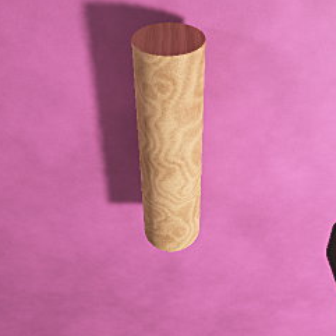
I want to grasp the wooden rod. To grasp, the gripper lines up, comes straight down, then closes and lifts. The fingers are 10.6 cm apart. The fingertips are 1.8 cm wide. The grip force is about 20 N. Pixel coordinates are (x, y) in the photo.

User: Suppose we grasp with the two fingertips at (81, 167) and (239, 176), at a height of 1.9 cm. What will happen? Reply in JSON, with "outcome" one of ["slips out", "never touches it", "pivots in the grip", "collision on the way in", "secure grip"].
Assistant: {"outcome": "secure grip"}
